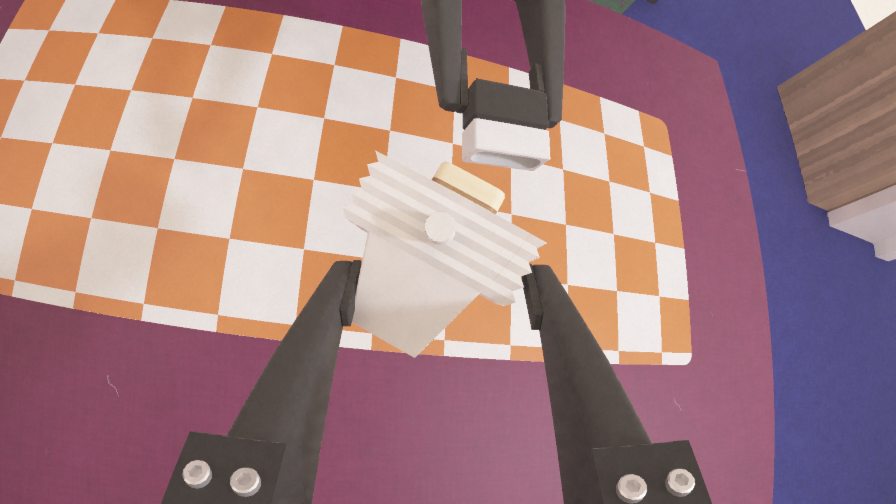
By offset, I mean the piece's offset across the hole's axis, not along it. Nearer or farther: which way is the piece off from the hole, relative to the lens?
Nearer

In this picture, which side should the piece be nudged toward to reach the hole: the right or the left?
It should be nudged toward the right.

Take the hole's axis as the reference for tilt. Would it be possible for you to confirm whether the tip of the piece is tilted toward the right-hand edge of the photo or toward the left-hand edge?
It is tilted toward the right-hand edge.

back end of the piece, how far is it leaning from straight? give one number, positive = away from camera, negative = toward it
+3°
